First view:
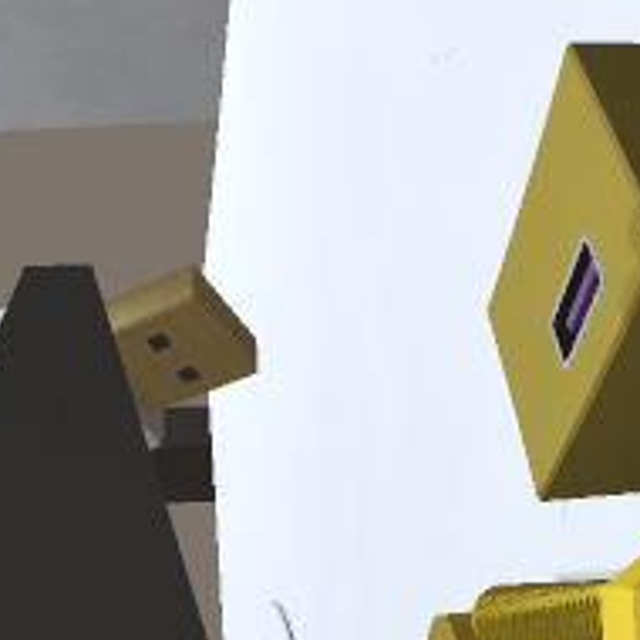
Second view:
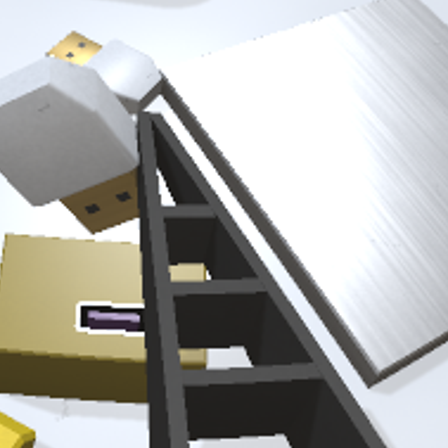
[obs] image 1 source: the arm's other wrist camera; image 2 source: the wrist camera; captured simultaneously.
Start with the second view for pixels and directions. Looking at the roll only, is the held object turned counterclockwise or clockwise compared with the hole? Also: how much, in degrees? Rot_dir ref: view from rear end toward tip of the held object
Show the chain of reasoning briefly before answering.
Across its tip, its midline runs from (92, 225) to (160, 199)
Matched to the hole, that would run from (92, 222) to (160, 201)
So it's rolled about 5° counterclockwise
Answer: counterclockwise, 5°

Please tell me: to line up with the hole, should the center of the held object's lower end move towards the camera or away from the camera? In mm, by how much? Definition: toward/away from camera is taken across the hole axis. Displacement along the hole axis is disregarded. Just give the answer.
0.0 mm

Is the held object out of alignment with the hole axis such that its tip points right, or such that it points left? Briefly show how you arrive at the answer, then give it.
Tip at (125, 212)
30 mm back along its center line: (16, 86)
If it were straight, that would be at (139, 71)
The difference has a component of 123.8 px left
At about 7.76 px/mm, that's 123.8 / 7.76 = 16.0 mm
Its rear end leans asin(16.0 / 30) = 32° that way, so its tip points right
Answer: right

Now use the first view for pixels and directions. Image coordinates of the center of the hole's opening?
(575, 303)

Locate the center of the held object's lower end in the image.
(227, 318)

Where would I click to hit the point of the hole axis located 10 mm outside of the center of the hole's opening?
(479, 308)

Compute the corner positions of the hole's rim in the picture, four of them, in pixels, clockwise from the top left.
(585, 238), (601, 280), (565, 364), (552, 324)

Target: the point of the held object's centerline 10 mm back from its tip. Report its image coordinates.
(135, 356)

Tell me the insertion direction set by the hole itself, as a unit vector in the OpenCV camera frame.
[1.00, -0.04, -0.05]

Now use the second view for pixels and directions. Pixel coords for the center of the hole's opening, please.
(113, 318)

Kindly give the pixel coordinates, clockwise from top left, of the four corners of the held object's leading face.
(91, 214), (159, 188), (161, 210), (92, 236)

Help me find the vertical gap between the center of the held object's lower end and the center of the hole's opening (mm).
34.1 mm

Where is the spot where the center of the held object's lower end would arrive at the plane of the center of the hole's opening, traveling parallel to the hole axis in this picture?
(114, 318)

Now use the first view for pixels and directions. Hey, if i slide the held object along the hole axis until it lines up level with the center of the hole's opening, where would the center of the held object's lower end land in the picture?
(575, 303)
